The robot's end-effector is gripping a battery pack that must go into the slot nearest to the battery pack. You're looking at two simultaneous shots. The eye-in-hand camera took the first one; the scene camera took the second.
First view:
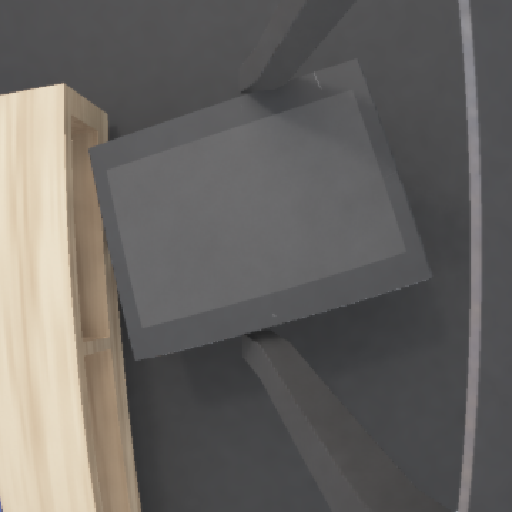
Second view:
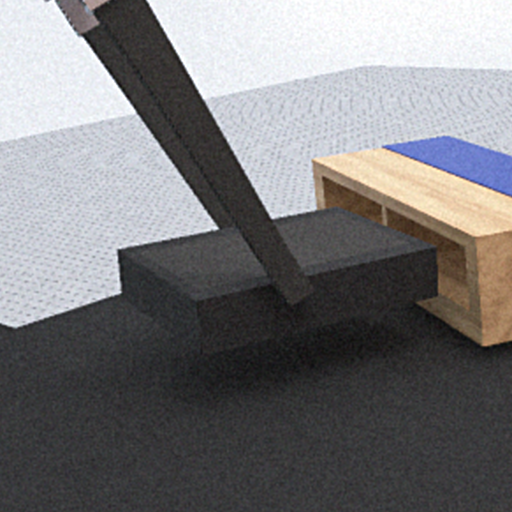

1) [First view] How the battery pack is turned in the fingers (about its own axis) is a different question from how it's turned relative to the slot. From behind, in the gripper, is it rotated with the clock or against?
with
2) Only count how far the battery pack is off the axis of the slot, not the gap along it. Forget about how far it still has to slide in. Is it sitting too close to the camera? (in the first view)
Yes
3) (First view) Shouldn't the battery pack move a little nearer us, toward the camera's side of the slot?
No
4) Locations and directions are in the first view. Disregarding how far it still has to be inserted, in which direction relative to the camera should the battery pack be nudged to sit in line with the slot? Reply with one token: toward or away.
away
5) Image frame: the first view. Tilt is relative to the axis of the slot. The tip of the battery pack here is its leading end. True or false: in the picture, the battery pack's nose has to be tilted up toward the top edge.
True
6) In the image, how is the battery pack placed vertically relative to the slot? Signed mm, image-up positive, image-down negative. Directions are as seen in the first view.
-9 mm
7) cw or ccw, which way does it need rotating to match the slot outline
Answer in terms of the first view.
ccw
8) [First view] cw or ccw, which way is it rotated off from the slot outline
cw
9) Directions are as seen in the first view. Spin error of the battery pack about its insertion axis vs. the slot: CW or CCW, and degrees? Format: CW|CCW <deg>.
CW 3
